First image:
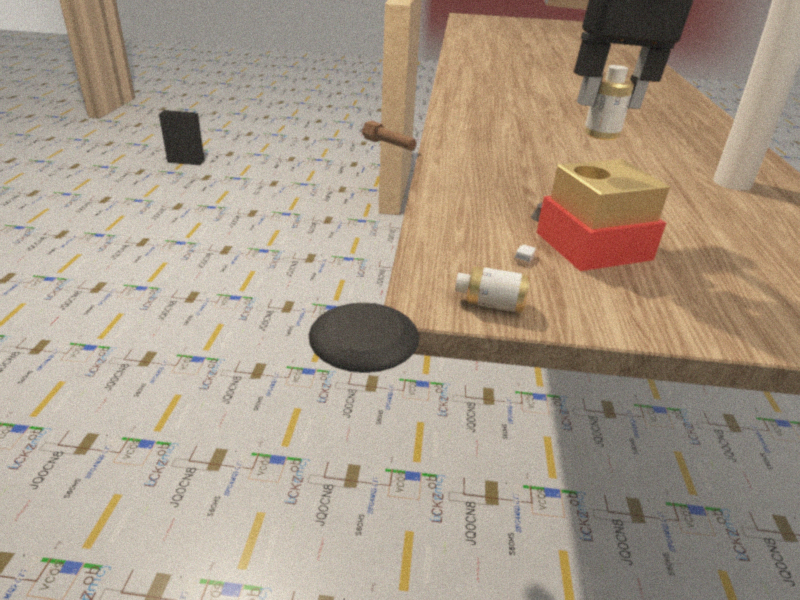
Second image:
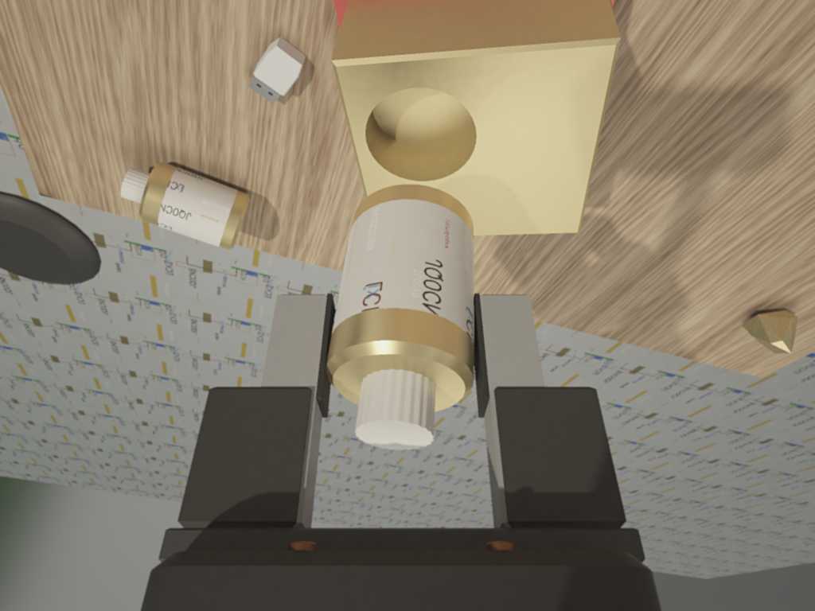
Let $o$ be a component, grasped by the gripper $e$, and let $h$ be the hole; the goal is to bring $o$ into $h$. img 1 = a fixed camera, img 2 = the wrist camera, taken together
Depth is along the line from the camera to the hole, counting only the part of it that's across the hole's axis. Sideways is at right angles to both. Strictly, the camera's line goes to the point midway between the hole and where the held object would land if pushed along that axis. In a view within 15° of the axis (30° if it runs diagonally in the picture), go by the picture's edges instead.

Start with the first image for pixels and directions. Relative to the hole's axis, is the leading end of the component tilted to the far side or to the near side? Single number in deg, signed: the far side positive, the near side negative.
0
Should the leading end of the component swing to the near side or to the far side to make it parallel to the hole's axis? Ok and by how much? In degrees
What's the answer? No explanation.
0°
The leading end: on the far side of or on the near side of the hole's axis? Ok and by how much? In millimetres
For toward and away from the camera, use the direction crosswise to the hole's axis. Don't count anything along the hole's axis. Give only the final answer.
Near side, 0.3 mm
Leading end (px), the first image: (601, 135)
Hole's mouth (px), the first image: (592, 172)
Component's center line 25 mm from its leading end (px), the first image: (607, 109)
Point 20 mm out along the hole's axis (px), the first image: (596, 153)
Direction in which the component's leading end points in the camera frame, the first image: [-0.04, 0.83, 0.56]
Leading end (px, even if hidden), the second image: (413, 225)
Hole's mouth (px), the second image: (420, 138)
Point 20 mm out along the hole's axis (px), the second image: (417, 179)
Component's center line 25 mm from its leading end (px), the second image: (407, 293)
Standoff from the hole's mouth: 39.4 mm
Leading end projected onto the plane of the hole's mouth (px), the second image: (420, 139)
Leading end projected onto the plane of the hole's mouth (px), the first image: (592, 172)
